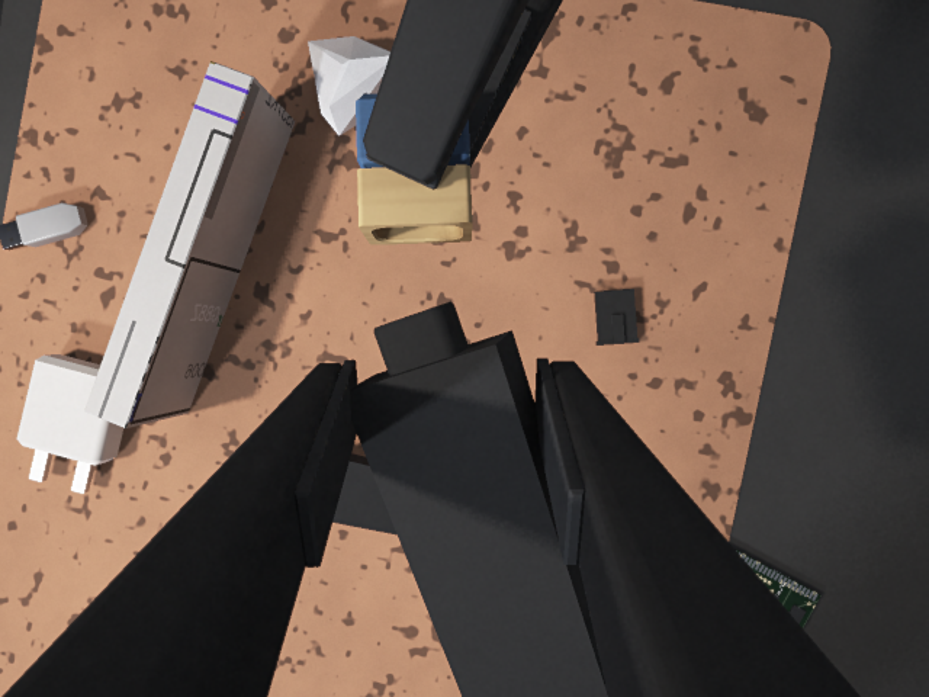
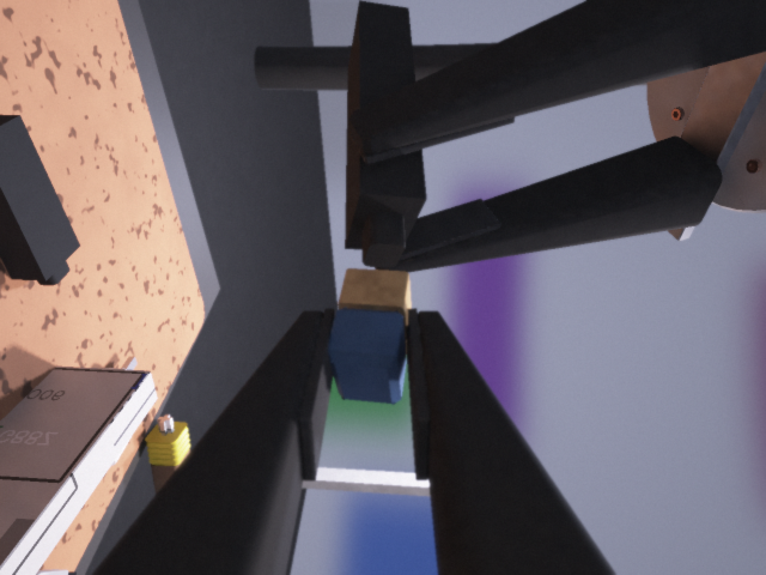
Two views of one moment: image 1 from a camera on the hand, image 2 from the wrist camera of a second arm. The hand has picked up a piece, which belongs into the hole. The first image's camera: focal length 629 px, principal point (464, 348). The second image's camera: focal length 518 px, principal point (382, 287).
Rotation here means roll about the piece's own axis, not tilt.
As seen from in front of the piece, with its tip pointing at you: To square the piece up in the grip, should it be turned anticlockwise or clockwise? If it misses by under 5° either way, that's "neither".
Anticlockwise

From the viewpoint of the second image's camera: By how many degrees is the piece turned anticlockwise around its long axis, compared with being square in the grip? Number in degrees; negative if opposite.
-14.7

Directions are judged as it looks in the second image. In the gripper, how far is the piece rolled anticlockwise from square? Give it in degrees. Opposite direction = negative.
-14.7
